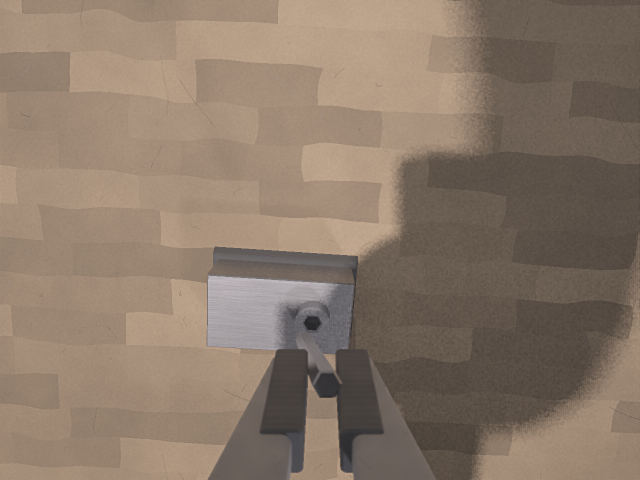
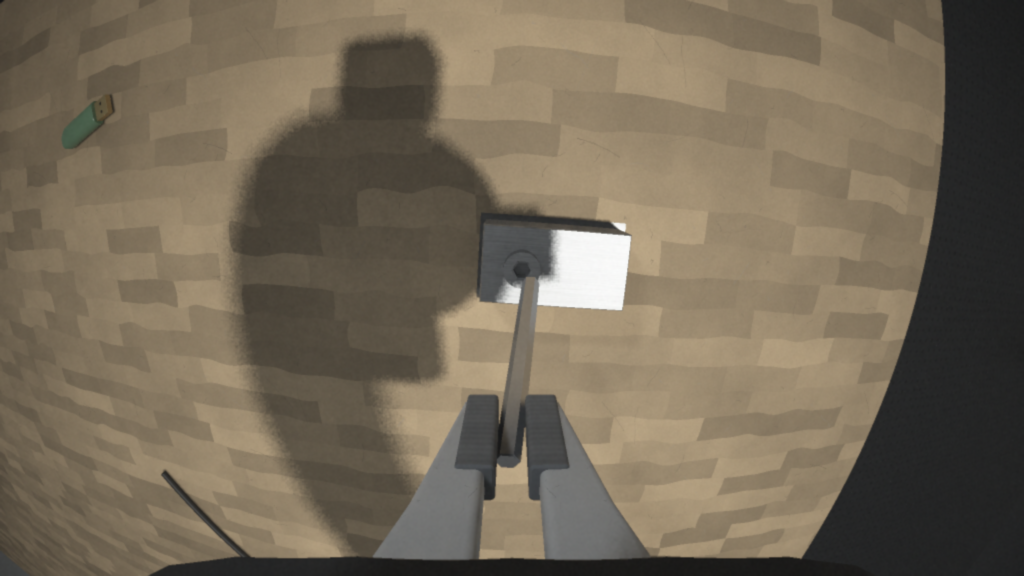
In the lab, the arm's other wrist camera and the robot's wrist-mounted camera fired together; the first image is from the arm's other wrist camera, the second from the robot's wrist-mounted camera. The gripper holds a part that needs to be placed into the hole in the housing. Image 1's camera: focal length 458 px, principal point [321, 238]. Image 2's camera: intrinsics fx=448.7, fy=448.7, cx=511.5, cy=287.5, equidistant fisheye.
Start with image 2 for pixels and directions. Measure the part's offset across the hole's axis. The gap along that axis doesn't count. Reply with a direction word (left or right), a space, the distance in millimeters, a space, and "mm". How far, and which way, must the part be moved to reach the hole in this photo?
left 2.7 mm
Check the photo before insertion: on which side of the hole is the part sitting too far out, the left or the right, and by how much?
The right, 2.7 mm
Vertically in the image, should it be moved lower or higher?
Higher
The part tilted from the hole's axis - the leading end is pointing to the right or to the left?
Right
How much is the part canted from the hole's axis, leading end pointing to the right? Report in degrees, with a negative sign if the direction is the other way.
6
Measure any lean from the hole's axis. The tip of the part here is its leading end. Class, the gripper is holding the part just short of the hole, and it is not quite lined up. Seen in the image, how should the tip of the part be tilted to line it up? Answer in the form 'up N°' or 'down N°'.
down 19°
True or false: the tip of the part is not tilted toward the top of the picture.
False
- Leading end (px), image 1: [303, 339]
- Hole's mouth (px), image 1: [312, 324]
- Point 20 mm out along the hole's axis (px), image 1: [311, 347]
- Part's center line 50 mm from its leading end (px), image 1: [316, 363]
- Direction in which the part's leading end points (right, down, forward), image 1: [-0.10, 0.10, 0.99]
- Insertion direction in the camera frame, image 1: [0.00, -0.23, 0.97]
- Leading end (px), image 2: [530, 282]
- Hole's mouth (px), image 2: [522, 270]
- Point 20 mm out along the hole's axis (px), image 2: [523, 282]
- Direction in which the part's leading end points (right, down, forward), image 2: [0.10, -0.54, 0.84]
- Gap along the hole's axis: 16.1 mm
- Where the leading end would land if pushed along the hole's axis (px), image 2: [529, 273]
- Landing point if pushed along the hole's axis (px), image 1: [305, 321]
